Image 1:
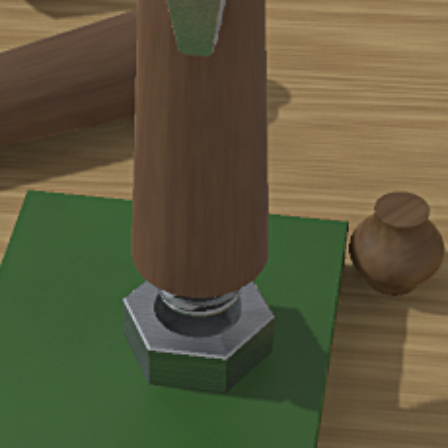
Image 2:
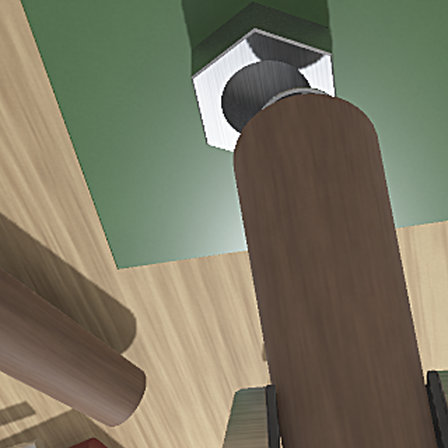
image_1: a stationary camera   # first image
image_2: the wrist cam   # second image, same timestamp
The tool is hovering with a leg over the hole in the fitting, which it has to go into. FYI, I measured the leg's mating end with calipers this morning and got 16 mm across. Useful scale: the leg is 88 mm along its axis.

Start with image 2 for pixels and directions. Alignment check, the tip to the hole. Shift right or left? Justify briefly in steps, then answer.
Tip at (299, 123), hole at (267, 101)
Gap along the axis ≈ 10.0 mm
Pushed straight in, it lands at (295, 92)
Its miss has a component of 29.8 px right
Scale that way ≈ 5.42 px/mm
Offset = 29.8 / 5.42 = 5.5 mm
Final answer: Left

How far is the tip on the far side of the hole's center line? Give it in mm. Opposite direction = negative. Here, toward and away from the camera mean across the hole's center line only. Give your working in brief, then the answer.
Image 2: tip at (299, 123), hole at (267, 101)
Image 1: tip at (199, 288), hole at (198, 306)
Let g be the gap along the axis, d the offset away from image 2's camera, and s the offset to the right in image 2
s ≈ 5.5 mm
In image 2 it looks 4.3 mm out along the axis: 0.55 g + 0.84 d - 0.02 s = 4.3
In image 1 it looks 0.2 mm across the axis (right is positive): -0.98 d - 0.19 s = 0.2
Solving: g = 10.0 mm, d = -1.3 mm
Final answer: -1.3

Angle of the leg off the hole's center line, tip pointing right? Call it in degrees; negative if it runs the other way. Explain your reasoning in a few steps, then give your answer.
Tip at (299, 123)
50 mm back along its center line: (337, 328)
If it were straight, that would be at (325, 329)
The difference has a component of 11.5 px right
At about 7.14 px/mm, that's 11.5 / 7.14 = 1.6 mm
Its rear end leans asin(1.6 / 50) = 2° that way, so its tip points left
Final answer: -2
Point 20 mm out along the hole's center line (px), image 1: (199, 227)
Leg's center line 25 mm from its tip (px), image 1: (200, 186)
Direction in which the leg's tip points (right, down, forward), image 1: [0.07, 0.64, 0.76]
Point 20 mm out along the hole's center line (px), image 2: (272, 167)
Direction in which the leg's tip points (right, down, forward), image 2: [-0.06, -0.73, 0.68]
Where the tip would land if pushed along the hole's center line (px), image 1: (199, 326)

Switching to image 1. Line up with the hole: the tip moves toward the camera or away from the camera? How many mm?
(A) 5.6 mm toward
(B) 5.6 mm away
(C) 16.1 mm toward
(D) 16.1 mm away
B

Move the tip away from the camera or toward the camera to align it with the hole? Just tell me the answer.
Away
